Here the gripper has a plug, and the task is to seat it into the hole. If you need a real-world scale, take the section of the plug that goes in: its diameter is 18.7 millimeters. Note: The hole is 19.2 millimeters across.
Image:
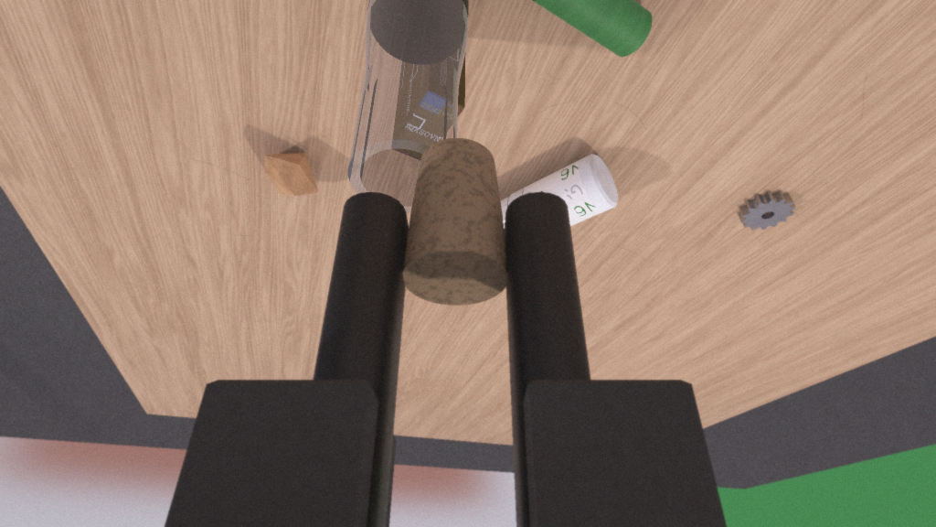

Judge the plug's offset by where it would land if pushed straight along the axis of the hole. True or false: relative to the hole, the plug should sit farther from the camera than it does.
True
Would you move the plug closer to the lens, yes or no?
No
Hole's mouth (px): (402, 179)
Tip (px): (457, 165)
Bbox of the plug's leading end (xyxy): [420, 138, 494, 190]
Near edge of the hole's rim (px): (402, 149)
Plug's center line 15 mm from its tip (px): (456, 220)
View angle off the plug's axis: 46 deg
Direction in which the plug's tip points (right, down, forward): [0.00, -0.83, 0.55]
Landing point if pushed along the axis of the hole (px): (457, 161)
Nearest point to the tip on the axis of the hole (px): (402, 183)
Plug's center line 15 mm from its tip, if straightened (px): (456, 220)
